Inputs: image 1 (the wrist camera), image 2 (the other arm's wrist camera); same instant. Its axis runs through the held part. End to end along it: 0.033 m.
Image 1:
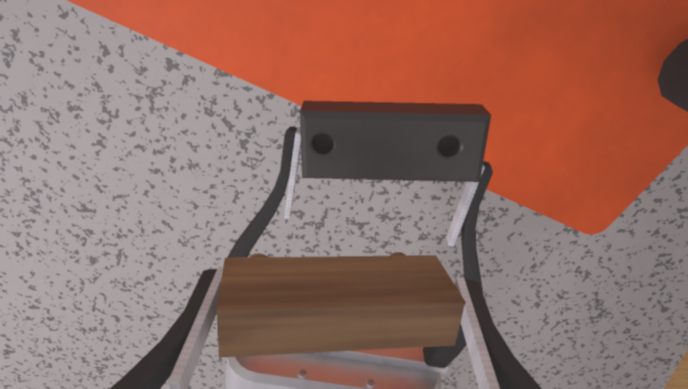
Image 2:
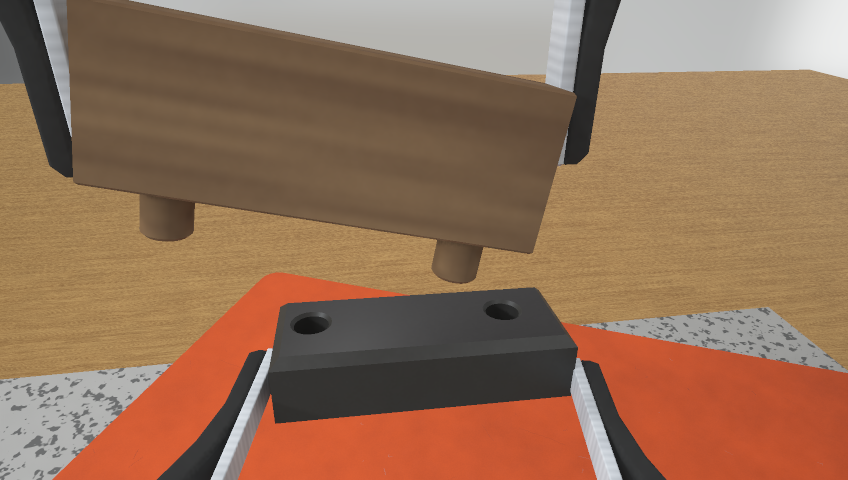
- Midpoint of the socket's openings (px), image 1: (386, 146)
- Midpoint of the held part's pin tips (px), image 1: (329, 261)
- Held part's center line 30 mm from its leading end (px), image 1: (343, 323)
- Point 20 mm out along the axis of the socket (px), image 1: (389, 168)
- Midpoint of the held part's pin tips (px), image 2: (314, 254)
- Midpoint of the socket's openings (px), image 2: (409, 315)
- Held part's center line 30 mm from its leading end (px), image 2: (339, 64)
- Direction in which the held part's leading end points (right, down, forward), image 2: [-0.19, 0.92, 0.34]
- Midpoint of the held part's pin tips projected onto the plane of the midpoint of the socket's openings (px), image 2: (327, 406)
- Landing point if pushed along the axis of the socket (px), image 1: (333, 214)

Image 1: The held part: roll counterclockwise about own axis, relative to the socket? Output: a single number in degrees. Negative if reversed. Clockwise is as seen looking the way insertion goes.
-5

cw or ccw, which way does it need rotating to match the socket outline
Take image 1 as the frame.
ccw

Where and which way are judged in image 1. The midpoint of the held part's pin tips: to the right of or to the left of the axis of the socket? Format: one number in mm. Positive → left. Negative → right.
+20.0

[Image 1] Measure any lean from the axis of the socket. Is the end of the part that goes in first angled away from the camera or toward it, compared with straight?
away

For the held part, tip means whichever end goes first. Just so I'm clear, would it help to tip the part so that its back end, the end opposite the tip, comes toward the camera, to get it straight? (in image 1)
No

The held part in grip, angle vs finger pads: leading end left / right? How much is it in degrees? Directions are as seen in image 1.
Left, 11 deg

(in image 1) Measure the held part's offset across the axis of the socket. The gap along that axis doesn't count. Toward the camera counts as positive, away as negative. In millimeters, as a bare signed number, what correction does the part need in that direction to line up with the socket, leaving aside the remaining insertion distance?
28.4

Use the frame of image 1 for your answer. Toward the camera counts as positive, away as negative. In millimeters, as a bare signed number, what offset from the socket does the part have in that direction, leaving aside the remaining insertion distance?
-28.4

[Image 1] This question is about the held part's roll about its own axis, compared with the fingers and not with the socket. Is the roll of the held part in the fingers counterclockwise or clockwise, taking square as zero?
Clockwise
